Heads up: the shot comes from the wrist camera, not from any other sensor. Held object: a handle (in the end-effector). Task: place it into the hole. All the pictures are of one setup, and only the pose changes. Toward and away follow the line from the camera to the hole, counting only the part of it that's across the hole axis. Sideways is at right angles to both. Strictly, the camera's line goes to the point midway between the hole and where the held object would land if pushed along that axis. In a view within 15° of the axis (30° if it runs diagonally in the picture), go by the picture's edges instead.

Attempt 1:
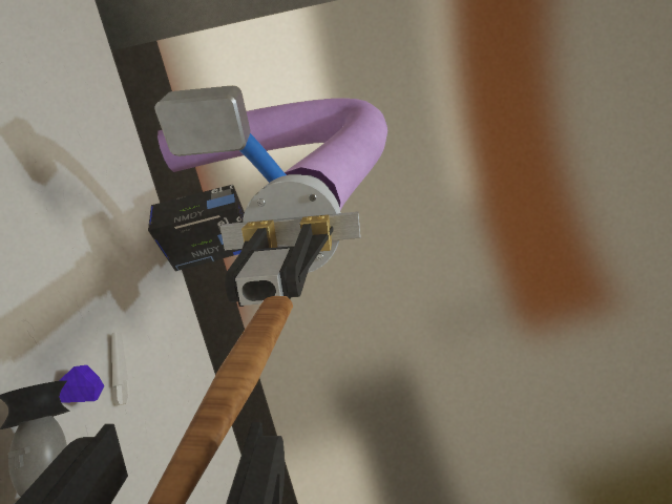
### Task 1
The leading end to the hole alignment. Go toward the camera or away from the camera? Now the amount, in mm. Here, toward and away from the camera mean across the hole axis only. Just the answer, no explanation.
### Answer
5 mm away
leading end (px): (280, 300)
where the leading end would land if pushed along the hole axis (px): (284, 289)
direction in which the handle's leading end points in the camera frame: [0.12, -0.33, 0.94]

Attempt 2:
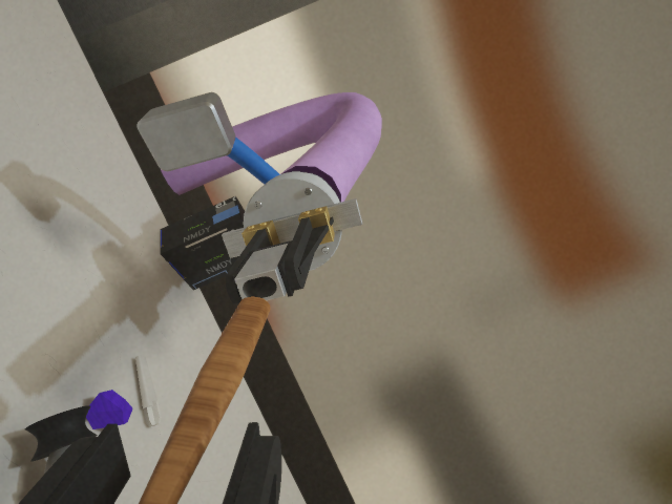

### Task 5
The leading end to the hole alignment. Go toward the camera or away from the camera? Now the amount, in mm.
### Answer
1 mm toward
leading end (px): (257, 301)
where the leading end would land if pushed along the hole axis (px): (261, 292)
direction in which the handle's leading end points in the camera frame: [0.03, -0.32, 0.95]

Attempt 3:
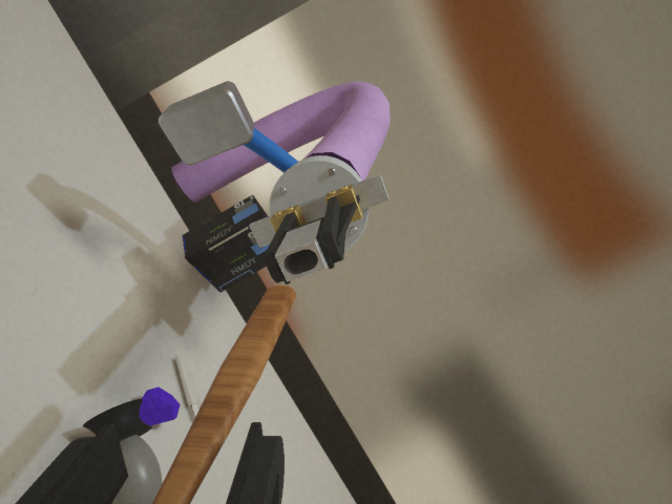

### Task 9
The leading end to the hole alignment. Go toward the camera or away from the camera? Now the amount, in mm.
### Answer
9 mm toward
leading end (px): (283, 289)
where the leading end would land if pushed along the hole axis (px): (288, 278)
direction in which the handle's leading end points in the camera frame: [0.13, -0.39, 0.91]

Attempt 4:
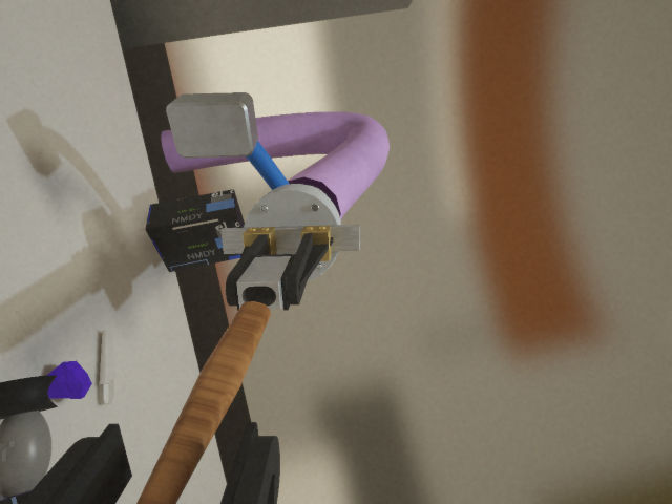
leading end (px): (257, 307)
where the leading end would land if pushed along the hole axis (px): (263, 296)
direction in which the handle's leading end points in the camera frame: [0.03, -0.29, 0.96]

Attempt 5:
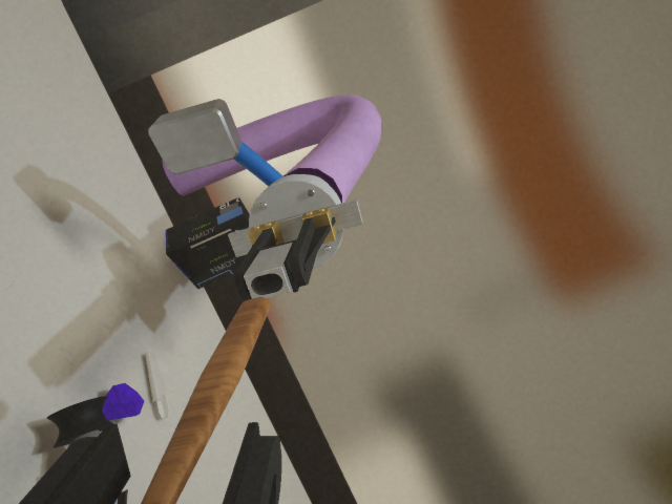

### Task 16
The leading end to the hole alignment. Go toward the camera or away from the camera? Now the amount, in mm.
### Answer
1 mm away
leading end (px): (257, 302)
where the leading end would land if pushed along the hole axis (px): (266, 282)
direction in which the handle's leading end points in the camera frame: [0.03, -0.32, 0.95]

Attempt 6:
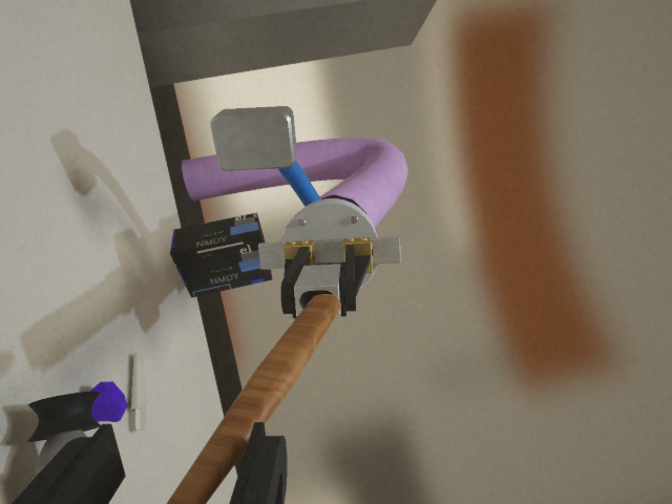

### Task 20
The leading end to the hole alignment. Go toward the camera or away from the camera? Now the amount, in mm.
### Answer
4 mm away
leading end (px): (329, 298)
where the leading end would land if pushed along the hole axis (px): (330, 293)
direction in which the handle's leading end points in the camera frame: [0.30, -0.34, 0.89]

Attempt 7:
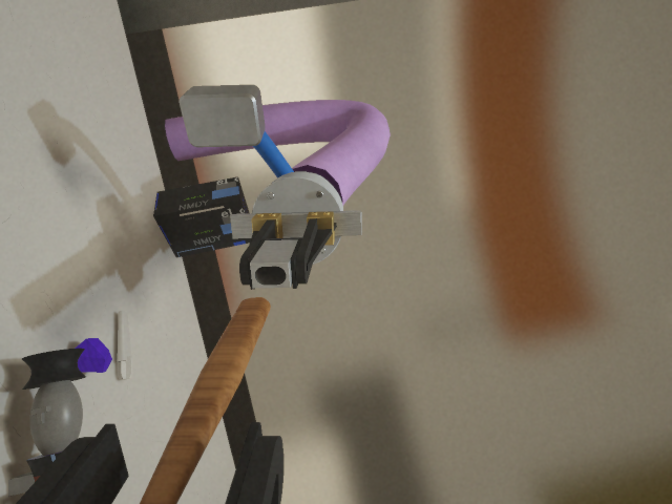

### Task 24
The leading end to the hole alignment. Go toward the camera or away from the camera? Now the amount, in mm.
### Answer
0 mm
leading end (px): (257, 301)
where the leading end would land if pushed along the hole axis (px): (270, 275)
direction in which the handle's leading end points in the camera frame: [0.03, -0.32, 0.95]

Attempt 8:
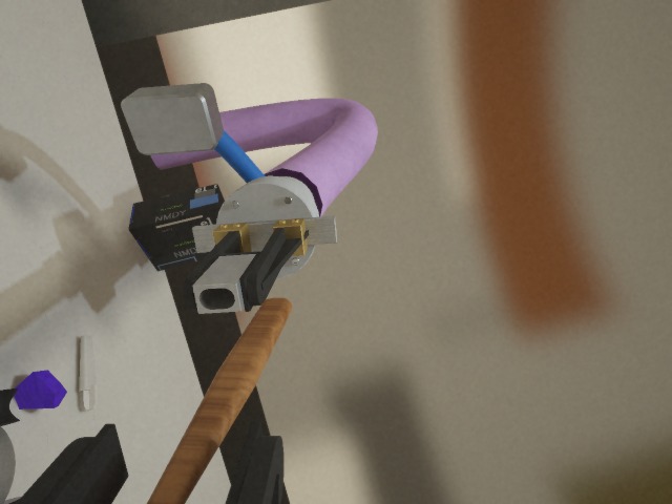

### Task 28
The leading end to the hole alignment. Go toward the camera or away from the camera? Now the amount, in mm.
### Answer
13 mm away
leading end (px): (279, 302)
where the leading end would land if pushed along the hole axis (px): (280, 299)
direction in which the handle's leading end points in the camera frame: [0.11, -0.32, 0.94]
